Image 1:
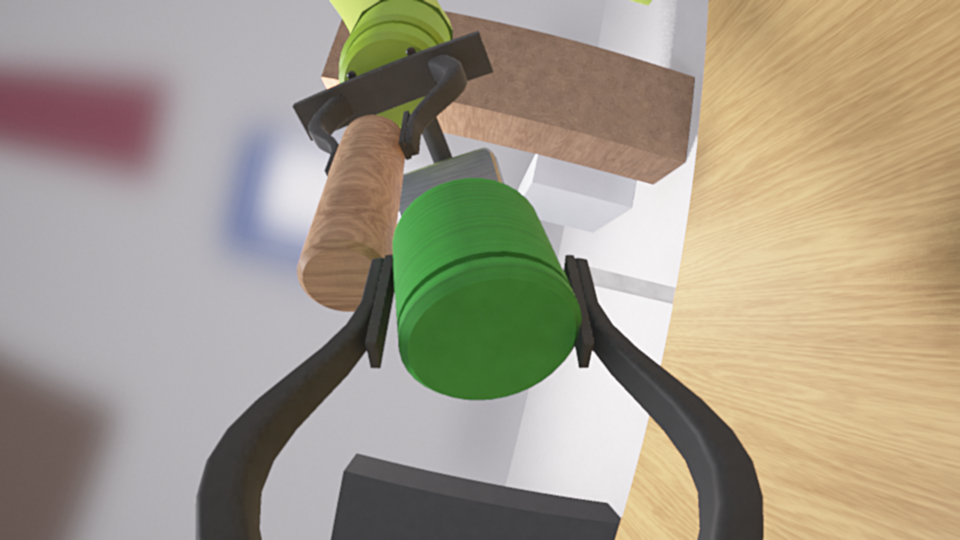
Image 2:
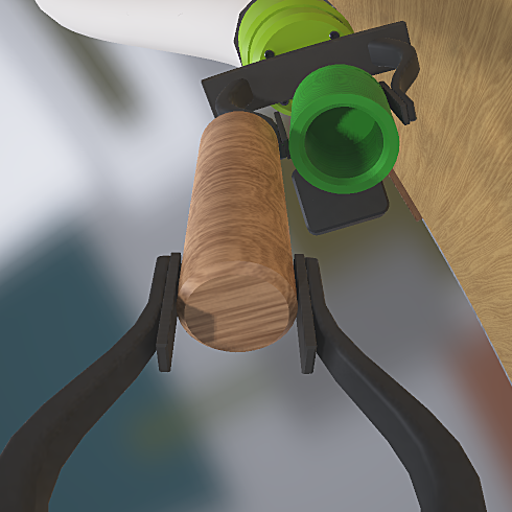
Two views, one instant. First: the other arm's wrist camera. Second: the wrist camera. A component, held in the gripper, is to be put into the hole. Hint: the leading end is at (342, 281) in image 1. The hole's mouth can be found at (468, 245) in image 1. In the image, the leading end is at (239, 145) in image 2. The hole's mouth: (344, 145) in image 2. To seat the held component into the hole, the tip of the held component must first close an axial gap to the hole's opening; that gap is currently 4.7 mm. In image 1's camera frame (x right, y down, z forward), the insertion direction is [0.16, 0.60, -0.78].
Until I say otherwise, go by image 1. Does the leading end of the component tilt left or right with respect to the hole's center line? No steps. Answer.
left

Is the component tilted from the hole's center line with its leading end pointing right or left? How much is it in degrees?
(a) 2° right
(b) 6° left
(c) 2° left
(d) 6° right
b

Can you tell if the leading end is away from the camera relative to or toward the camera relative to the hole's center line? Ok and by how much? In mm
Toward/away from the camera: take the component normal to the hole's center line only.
12.6 mm away

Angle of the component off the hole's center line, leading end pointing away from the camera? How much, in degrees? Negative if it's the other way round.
2

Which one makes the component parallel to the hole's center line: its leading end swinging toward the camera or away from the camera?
toward

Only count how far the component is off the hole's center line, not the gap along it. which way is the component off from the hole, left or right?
left

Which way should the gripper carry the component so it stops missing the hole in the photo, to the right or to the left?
It should carry it to the right.
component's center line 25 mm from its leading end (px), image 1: (353, 230)
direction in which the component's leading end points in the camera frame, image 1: [0.06, 0.63, -0.77]
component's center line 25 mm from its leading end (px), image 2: (238, 179)
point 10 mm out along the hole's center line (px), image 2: (345, 158)
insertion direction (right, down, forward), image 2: [0.11, -0.63, 0.77]
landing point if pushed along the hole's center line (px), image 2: (240, 139)
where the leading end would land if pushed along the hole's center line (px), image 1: (341, 292)
